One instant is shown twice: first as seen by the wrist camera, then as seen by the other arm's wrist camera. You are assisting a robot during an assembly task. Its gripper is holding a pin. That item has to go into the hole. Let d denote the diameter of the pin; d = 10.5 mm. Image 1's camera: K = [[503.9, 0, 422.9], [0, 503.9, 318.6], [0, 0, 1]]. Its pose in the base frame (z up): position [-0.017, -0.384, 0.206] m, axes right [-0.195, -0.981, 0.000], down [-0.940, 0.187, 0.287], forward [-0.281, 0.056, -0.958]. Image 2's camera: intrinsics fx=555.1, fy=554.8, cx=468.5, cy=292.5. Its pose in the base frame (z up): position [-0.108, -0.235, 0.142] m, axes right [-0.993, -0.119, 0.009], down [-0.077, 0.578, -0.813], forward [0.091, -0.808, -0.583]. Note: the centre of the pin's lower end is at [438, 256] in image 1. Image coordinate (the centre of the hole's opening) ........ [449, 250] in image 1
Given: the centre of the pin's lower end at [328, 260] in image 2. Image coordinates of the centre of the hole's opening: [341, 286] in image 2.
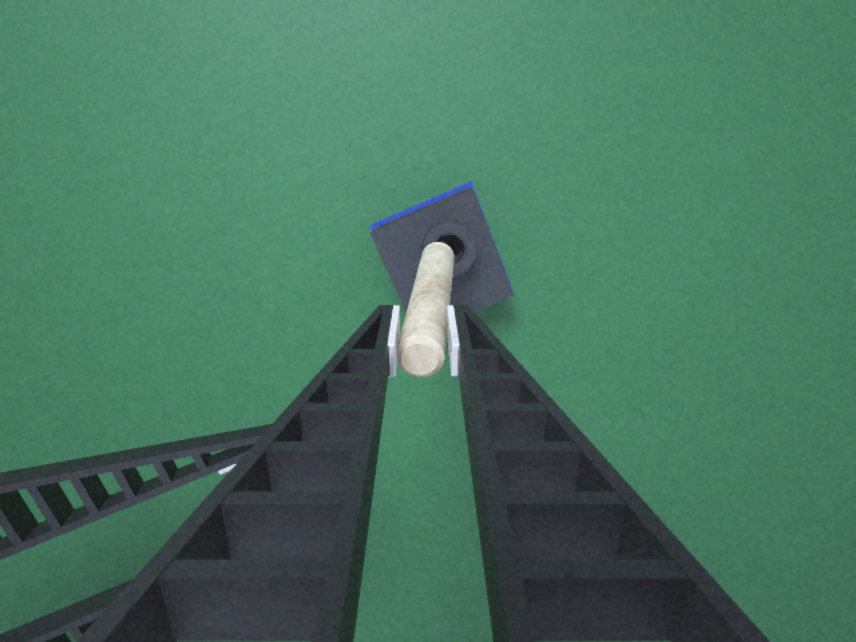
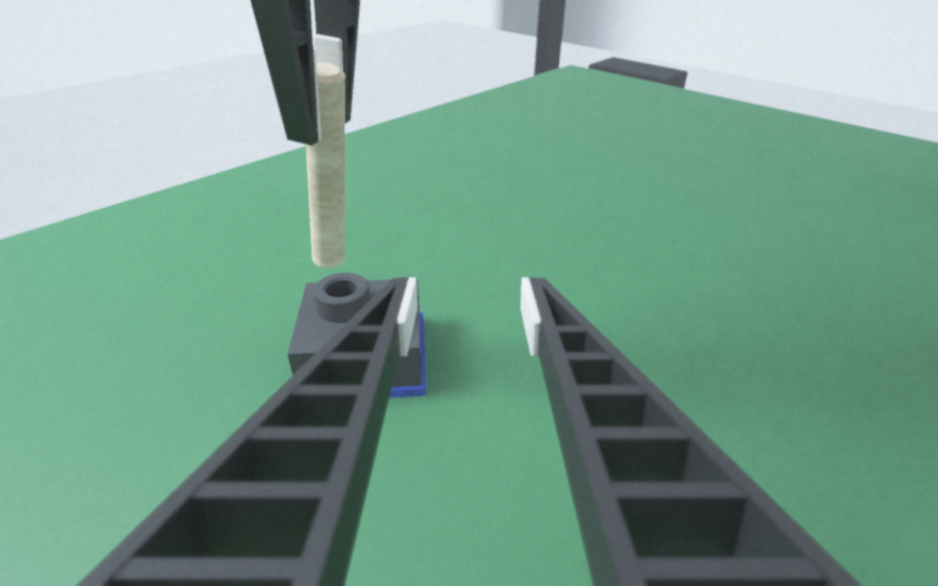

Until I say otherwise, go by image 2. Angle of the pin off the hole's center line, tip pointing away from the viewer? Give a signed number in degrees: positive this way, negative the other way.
10
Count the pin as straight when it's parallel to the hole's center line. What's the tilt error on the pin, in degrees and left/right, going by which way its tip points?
6° left
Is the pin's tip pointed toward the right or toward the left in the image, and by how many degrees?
Toward the left, 6°
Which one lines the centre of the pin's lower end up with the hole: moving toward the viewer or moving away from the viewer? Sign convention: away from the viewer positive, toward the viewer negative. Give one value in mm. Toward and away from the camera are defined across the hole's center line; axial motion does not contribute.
3.5
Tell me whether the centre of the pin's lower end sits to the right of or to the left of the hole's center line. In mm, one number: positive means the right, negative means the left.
-2.7
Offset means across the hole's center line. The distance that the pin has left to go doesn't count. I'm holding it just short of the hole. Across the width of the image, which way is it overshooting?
To the left.
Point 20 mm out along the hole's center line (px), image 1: [452, 260]
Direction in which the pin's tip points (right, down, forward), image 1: [0.09, -0.45, 0.89]
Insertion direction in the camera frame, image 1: [0.00, -0.29, 0.96]
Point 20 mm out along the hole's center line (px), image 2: [333, 237]
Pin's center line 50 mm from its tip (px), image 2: [325, 120]
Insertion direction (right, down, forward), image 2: [-0.01, 0.81, 0.58]
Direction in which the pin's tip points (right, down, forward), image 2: [-0.15, 0.71, 0.68]
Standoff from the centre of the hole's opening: 13.5 mm
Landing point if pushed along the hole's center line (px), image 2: [334, 293]
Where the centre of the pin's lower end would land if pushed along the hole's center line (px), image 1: [437, 249]
